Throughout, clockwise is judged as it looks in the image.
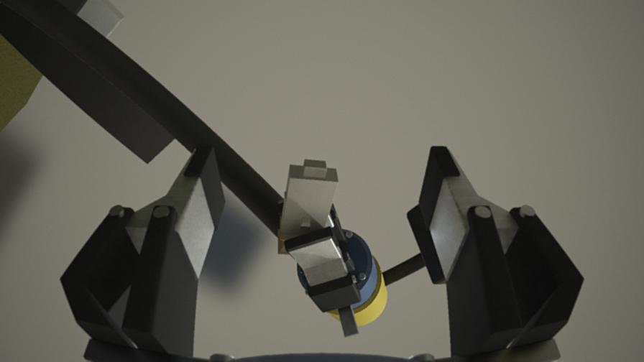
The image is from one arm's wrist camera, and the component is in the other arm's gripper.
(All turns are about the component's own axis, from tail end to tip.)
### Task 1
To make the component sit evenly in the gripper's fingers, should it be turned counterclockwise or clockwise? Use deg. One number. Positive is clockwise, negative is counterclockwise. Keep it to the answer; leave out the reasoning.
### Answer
-11.0
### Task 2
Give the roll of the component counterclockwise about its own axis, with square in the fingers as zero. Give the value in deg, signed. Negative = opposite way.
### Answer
-11.0
